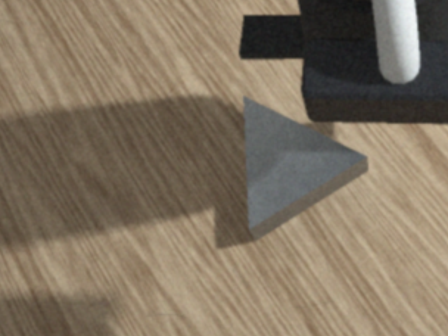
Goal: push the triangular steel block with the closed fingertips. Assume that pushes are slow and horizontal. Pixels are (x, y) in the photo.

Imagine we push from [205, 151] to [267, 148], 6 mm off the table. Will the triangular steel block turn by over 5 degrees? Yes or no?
Yes
